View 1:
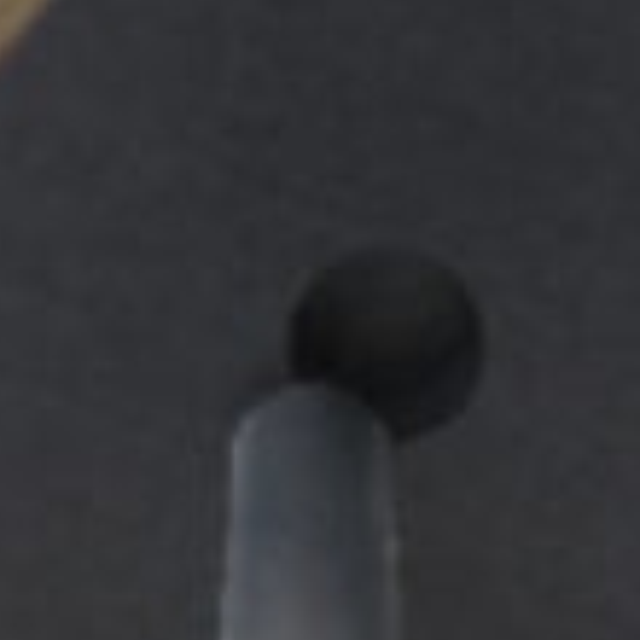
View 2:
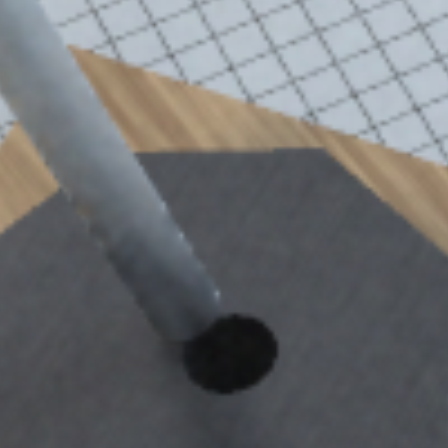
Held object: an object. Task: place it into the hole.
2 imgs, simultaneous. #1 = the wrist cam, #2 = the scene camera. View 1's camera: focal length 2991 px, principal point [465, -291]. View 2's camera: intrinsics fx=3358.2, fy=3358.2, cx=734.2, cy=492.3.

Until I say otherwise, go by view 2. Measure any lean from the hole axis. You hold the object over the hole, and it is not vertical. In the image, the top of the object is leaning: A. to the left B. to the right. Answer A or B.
A
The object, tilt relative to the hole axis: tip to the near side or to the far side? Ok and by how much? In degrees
5 degrees to the near side
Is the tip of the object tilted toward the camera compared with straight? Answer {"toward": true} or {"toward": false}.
{"toward": true}
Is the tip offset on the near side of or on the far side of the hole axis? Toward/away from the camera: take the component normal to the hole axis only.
Far side
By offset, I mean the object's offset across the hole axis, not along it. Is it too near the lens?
No
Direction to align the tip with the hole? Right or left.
Right
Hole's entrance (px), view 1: [386, 346]
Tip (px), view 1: [311, 456]
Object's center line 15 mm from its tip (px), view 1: [311, 547]
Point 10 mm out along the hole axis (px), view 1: [389, 377]
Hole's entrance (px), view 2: [230, 353]
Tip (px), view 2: [186, 311]
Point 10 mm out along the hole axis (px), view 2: [218, 319]
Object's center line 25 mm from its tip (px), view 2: [129, 221]
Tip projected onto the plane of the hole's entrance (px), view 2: [189, 321]
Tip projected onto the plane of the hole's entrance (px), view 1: [311, 446]
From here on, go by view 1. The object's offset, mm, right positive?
-6.1 mm
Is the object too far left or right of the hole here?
left
